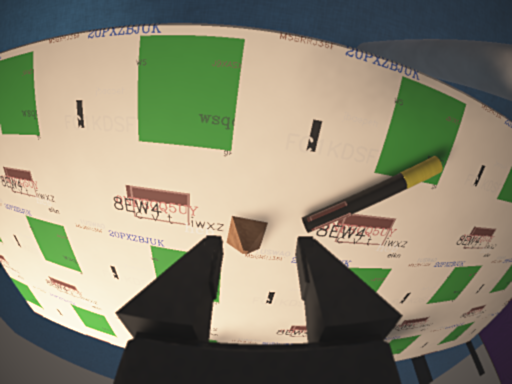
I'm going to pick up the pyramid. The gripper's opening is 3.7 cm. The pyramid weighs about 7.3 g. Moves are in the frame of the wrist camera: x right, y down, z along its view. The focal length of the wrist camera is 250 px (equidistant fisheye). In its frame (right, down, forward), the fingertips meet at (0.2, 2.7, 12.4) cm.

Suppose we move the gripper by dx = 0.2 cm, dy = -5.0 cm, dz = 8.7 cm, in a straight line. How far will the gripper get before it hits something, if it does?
About 9.4 cm

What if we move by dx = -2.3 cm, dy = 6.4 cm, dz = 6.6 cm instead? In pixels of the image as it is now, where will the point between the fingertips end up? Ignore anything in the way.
(229, 303)

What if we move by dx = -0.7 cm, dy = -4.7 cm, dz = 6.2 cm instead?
(248, 165)

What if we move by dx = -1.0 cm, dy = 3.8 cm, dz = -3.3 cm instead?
(237, 346)

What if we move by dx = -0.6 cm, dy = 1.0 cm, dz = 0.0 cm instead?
(247, 264)
